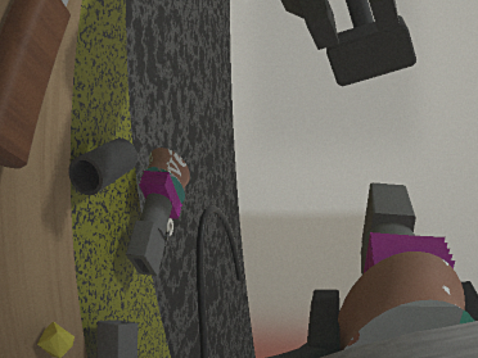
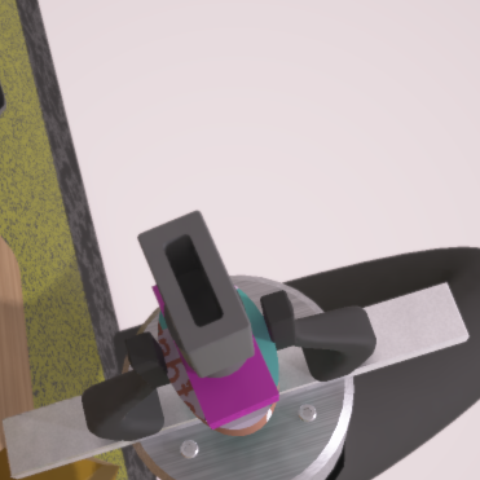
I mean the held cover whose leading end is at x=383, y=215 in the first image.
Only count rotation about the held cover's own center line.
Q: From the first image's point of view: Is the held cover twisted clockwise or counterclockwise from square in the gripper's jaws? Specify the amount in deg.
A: clockwise, 7°
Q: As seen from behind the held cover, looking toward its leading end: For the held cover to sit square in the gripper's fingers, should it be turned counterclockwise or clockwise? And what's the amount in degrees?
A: counterclockwise, 7°
